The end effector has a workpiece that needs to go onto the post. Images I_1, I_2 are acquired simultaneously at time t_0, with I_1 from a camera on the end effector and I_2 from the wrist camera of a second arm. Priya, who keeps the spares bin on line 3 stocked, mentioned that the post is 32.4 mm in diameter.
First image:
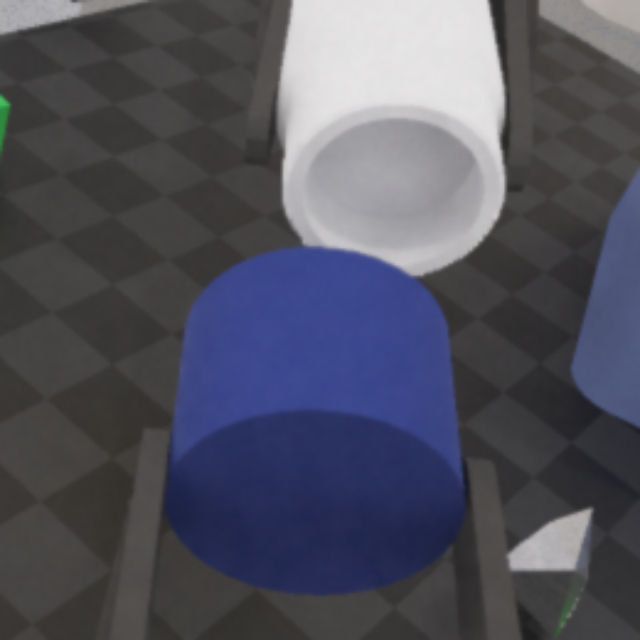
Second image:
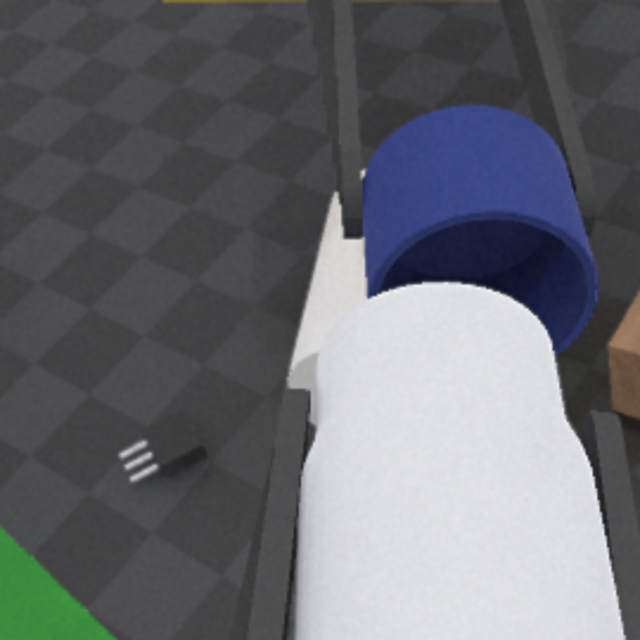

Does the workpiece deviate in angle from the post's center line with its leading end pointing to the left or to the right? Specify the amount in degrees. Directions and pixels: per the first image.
1° left
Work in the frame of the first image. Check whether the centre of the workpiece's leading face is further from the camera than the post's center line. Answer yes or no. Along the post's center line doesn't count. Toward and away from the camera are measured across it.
Yes
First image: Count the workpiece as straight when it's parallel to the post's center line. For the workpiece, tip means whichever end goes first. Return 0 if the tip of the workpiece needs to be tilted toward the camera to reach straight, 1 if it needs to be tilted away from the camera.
1
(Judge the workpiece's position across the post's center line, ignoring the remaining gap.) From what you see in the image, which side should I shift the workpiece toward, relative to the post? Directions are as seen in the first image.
The right
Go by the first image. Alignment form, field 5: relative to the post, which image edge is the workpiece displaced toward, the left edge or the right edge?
Left edge
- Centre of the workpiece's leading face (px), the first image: (315, 345)
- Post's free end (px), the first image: (392, 195)
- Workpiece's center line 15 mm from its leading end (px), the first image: (314, 426)
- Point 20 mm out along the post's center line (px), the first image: (396, 281)
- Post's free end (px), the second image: (434, 363)
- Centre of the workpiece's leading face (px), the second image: (482, 301)
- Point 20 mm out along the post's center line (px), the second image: (426, 264)
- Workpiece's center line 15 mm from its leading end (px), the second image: (472, 241)
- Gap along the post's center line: 23 mm
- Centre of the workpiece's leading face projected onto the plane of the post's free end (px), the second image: (497, 413)
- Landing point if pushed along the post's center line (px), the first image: (318, 245)
